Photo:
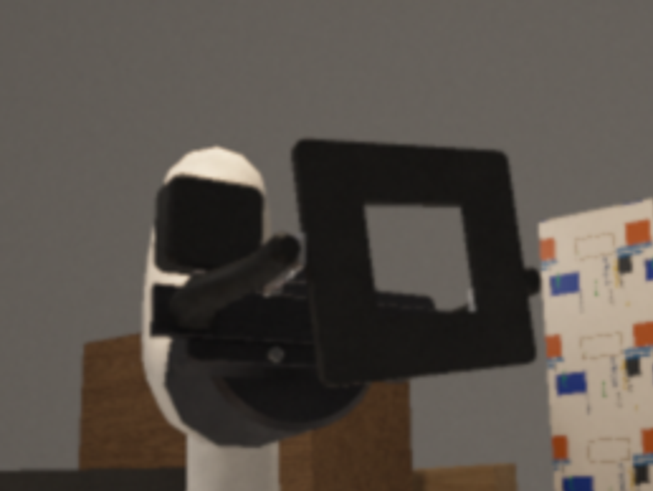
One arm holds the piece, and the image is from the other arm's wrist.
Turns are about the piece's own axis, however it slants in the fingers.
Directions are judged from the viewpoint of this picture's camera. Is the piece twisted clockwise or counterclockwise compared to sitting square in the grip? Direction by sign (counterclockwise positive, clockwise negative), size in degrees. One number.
+8
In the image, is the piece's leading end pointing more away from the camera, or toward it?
Toward
